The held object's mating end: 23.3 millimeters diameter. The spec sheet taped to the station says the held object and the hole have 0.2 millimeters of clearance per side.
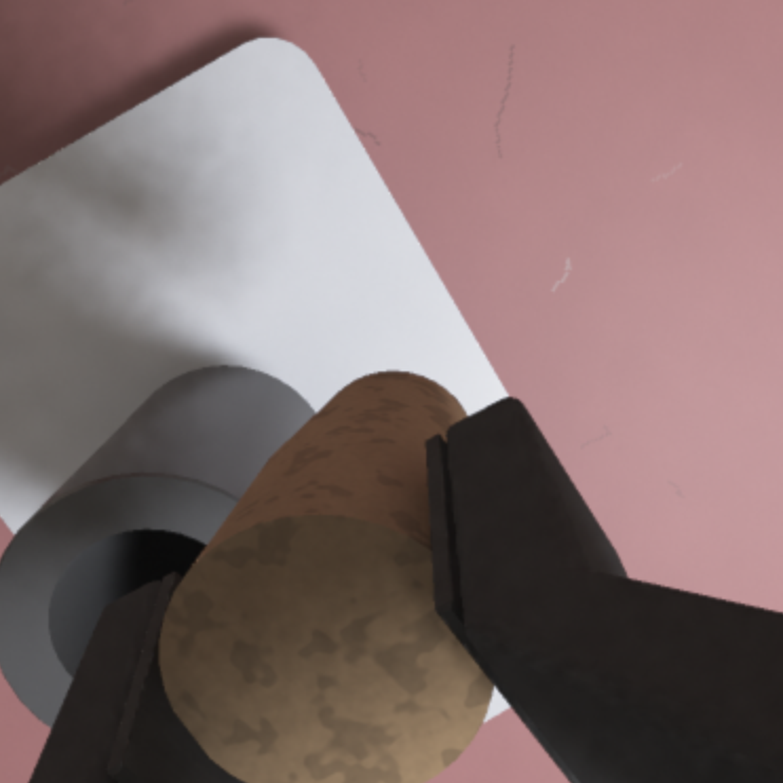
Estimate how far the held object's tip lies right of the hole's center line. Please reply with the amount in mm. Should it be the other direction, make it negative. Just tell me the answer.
+21.6
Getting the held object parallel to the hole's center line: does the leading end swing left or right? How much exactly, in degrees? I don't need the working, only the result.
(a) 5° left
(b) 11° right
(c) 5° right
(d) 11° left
a
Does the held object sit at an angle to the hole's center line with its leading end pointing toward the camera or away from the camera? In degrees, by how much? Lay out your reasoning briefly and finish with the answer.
Leading end at [396, 446]
30 mm back along its center line: [359, 567]
If it were straight, that would be at [402, 534]
The difference has a component of 44.2 px away from the camera
At about 10.87 px/mm, that's 44.2 / 10.87 = 4.1 mm
Its back end leans asin(4.1 / 30) = 8° that way, so its leading end points toward the camera
=> 8° toward
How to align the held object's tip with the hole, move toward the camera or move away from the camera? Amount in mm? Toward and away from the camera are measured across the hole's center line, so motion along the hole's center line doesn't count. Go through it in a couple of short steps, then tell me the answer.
Leading end at [396, 446], hole at [152, 622]
Gap along the axis ≈ 4.4 mm
Pushed straight in, it lands at [395, 437]
Its miss has a component of 238.1 px toward the camera
Scale that way ≈ 7.97 px/mm
Offset = 238.1 / 7.97 = 29.9 mm
=> 29.9 mm away
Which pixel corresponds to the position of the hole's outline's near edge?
[175, 532]
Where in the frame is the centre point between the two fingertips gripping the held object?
[365, 586]
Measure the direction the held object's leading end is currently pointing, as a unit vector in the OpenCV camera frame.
[-0.01, -0.33, 0.95]
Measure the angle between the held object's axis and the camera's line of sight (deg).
22
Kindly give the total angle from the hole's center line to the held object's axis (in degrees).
9
